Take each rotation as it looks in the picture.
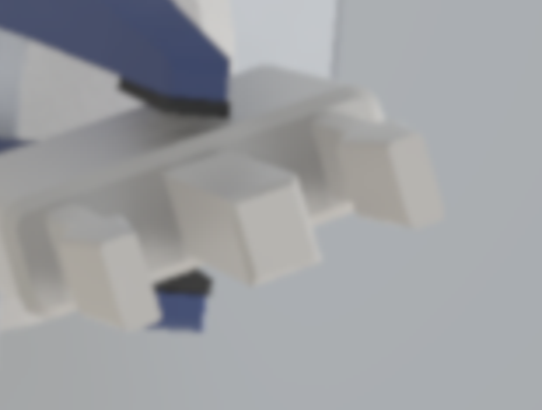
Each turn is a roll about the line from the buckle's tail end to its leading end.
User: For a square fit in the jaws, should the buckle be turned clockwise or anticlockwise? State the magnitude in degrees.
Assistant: 22.8° clockwise
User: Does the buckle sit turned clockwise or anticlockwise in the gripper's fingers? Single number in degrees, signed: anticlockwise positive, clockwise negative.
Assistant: 22.8
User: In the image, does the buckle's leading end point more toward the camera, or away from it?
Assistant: Toward
